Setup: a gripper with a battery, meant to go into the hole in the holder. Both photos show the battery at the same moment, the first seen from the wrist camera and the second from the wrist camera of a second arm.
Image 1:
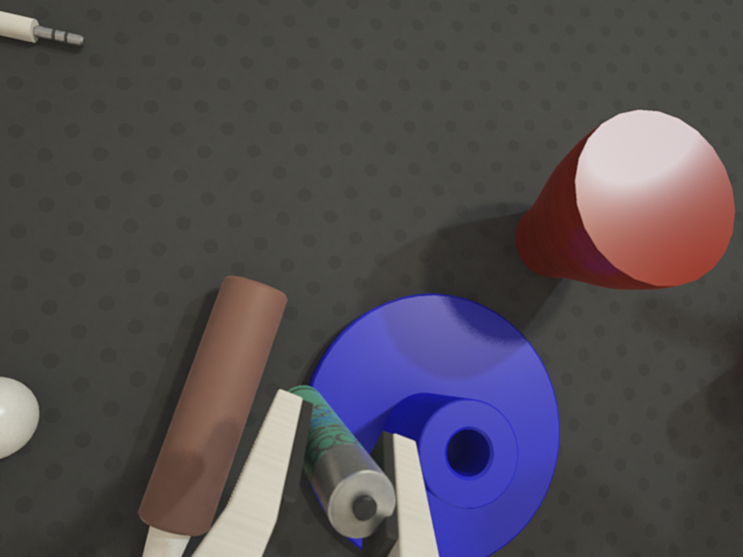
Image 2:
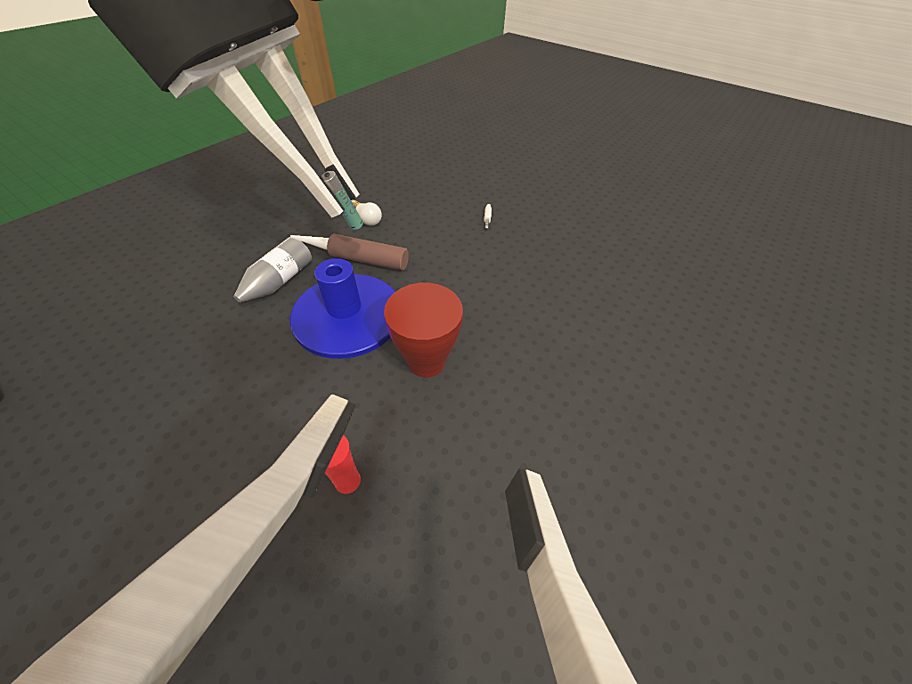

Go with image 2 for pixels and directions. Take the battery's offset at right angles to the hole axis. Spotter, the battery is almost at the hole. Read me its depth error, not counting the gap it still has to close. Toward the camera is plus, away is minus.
-37.2 mm
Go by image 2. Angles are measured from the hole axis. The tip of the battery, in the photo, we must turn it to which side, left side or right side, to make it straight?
left
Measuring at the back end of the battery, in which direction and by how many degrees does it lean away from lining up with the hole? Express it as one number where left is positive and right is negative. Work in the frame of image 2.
+17°
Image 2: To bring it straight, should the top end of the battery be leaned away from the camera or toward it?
Lean it 3 degrees away from the camera.
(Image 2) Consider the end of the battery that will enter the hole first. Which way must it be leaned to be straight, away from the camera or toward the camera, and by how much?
Toward the camera, 3°
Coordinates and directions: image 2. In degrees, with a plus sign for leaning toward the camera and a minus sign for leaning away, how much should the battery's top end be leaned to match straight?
-3°
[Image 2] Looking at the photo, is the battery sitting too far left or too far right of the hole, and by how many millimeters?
Too far right, 23.9 mm
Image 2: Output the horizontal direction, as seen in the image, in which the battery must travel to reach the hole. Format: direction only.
left
